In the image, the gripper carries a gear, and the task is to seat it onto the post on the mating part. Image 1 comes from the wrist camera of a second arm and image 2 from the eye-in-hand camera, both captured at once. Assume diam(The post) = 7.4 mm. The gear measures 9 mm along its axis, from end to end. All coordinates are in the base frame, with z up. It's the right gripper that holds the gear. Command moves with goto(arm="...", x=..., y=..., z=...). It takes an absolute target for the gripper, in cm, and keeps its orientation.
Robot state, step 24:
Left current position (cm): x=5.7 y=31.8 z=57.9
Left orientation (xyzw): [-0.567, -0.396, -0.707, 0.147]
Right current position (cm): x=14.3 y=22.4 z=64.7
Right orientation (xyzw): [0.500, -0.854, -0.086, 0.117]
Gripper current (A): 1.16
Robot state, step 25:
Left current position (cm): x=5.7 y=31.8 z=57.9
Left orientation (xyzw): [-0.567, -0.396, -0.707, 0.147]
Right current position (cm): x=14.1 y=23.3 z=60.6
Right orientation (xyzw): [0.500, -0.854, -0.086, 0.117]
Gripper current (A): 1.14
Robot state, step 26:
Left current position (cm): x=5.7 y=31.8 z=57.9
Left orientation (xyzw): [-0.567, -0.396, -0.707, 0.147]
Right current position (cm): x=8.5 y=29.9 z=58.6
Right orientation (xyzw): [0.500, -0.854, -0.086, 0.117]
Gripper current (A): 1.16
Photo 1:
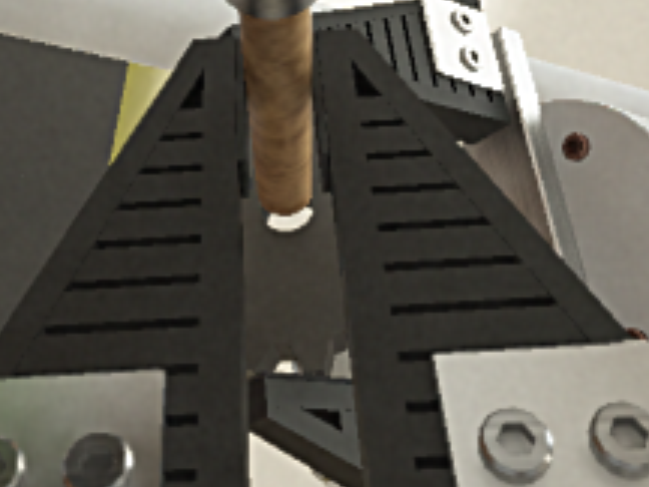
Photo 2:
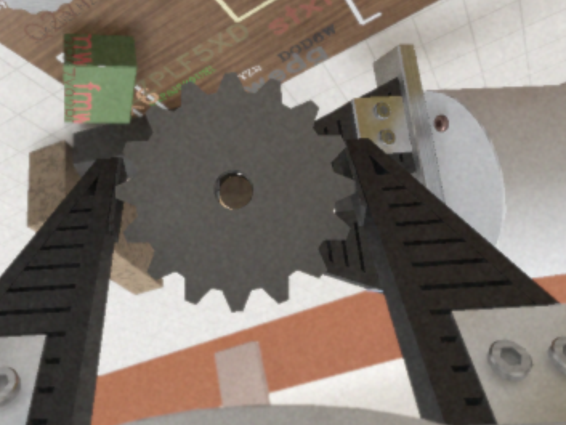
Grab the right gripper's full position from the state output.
x=8.5 y=29.9 z=58.6
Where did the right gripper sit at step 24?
x=14.3 y=22.4 z=64.7
